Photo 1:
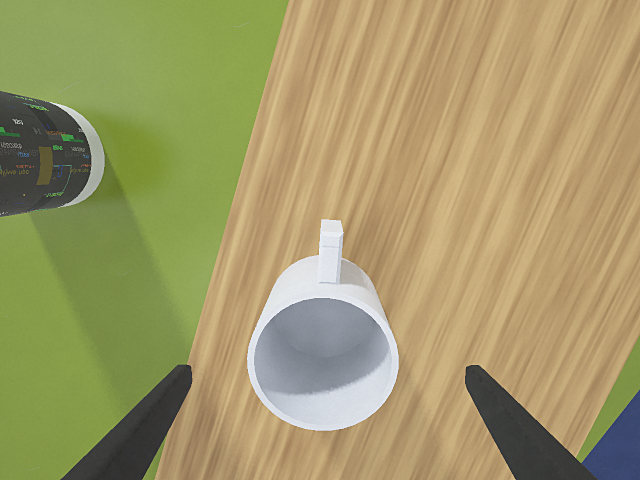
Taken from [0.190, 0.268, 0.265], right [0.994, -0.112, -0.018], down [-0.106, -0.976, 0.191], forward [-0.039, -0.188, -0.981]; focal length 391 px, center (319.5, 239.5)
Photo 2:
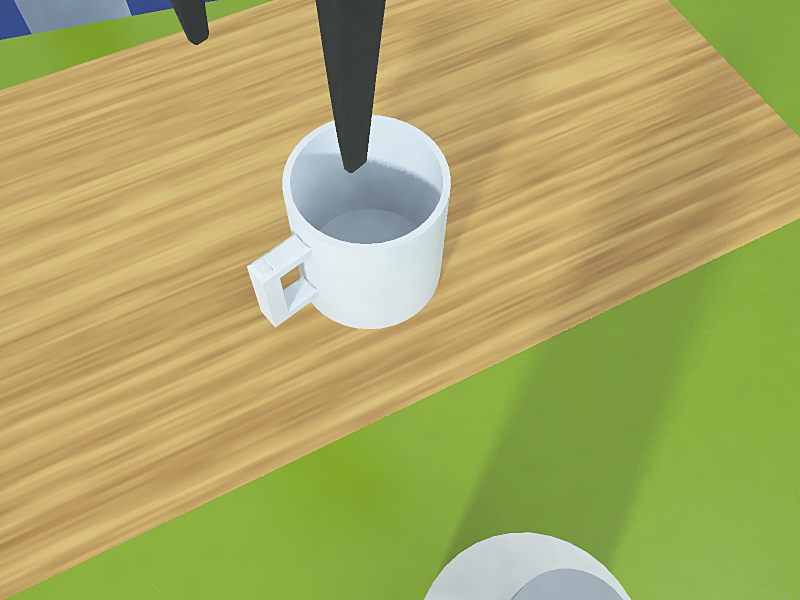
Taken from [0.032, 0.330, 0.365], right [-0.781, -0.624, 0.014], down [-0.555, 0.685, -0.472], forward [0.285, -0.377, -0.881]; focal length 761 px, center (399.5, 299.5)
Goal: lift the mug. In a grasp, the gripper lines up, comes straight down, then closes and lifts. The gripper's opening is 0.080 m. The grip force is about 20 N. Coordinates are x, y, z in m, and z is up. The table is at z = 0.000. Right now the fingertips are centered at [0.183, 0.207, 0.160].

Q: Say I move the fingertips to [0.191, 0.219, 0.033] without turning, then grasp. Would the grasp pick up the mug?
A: Yes

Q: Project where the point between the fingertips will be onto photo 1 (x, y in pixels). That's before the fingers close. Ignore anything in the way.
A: [337, 244]

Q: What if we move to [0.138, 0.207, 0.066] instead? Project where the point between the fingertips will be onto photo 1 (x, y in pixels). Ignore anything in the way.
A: [242, 289]

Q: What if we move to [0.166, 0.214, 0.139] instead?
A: [275, 330]
